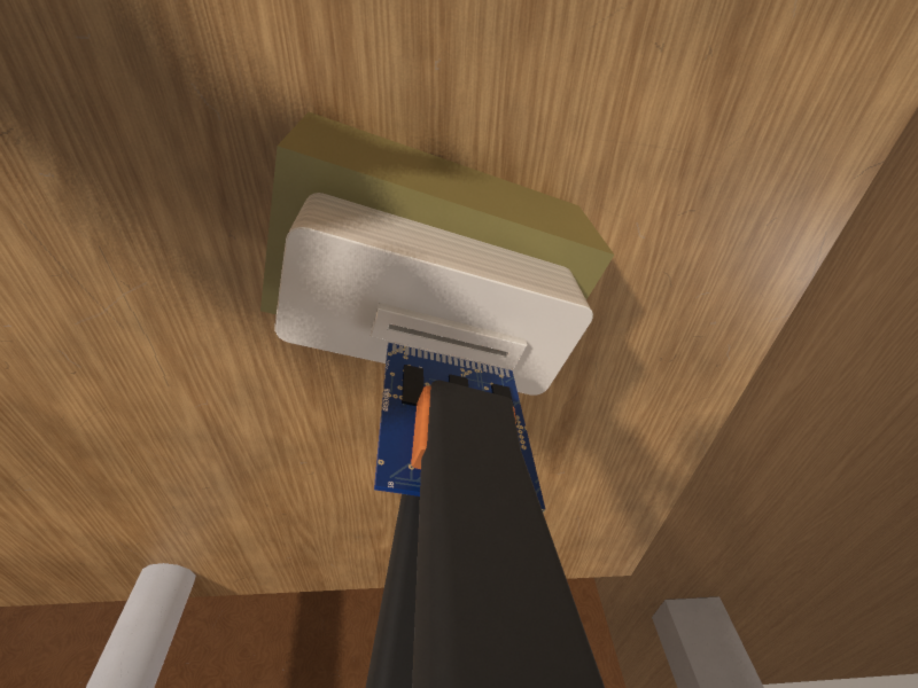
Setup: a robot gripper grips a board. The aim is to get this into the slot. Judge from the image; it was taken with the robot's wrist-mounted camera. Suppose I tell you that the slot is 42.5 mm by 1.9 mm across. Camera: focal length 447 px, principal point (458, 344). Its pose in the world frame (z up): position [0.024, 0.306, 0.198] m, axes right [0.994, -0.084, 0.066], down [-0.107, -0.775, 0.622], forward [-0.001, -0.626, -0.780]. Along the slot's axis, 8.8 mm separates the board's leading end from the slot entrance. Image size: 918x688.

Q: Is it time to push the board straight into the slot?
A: Yes. It's lined up and straight, so guide it straight in.
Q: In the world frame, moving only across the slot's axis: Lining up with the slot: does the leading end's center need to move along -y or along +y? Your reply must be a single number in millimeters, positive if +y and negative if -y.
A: 0.0
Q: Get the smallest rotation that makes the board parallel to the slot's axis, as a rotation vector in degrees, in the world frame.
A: [0, 0, 0]
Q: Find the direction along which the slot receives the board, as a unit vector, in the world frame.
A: [0.00, 0.00, -1.00]
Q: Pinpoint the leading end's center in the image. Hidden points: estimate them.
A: (451, 358)
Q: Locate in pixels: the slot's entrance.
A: (450, 341)
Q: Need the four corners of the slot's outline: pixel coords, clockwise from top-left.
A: (389, 324), (508, 353), (506, 357), (388, 329)
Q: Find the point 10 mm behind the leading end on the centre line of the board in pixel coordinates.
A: (453, 379)
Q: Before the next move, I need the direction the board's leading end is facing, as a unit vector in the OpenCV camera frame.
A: [-0.07, -0.62, 0.78]
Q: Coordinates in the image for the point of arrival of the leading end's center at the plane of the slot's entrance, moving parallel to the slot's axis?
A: (450, 341)
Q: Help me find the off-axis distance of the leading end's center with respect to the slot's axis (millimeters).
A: 0.0
